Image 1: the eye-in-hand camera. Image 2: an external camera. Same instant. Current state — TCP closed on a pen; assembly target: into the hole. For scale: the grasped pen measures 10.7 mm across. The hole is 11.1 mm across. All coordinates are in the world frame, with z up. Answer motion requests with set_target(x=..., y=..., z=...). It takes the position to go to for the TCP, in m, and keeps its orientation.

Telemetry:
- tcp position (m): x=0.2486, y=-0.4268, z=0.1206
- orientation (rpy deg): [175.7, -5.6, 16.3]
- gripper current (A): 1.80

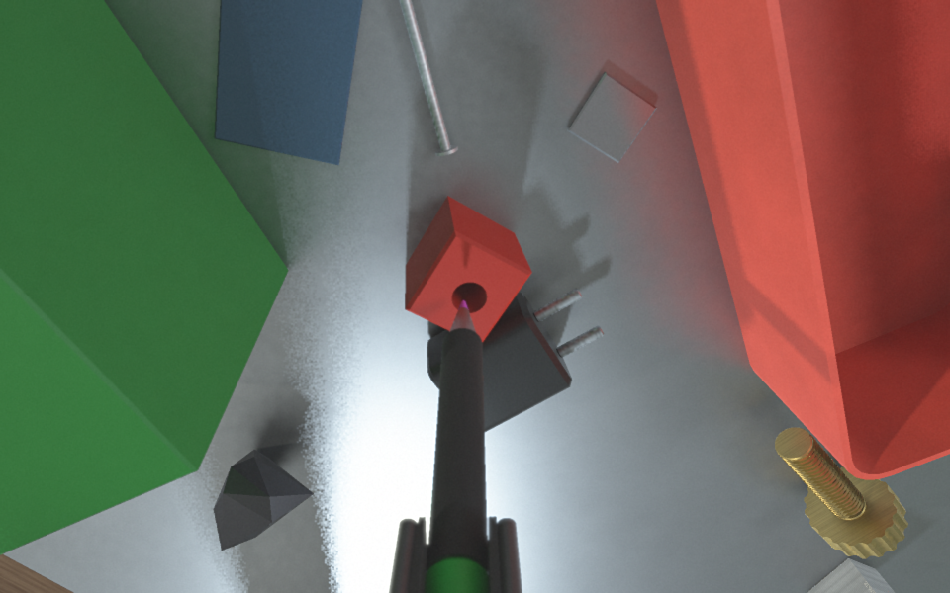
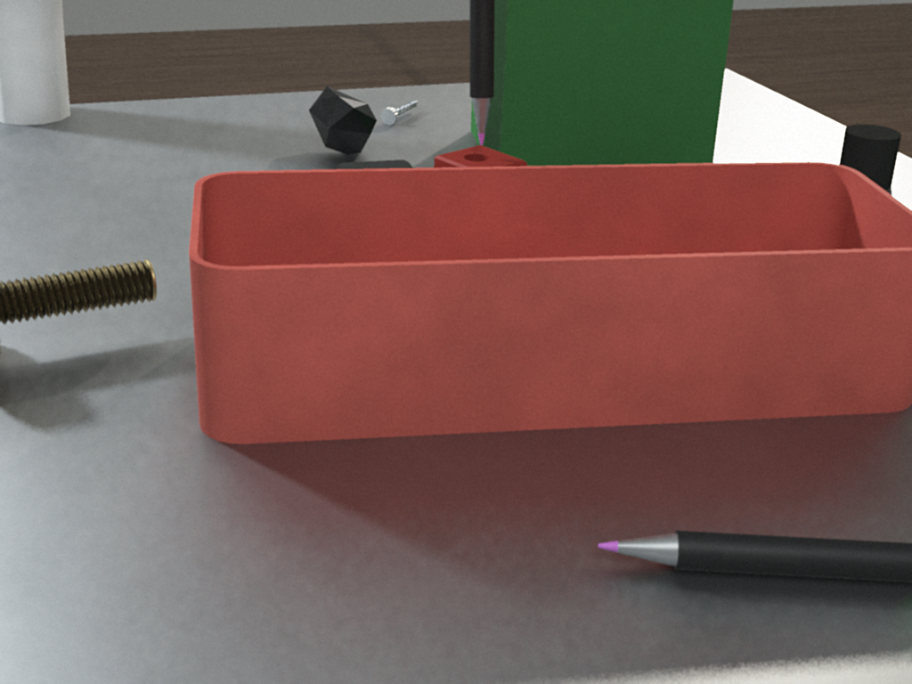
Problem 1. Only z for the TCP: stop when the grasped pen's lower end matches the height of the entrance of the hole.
set_target(x=0.2486, y=-0.4268, z=0.1153)
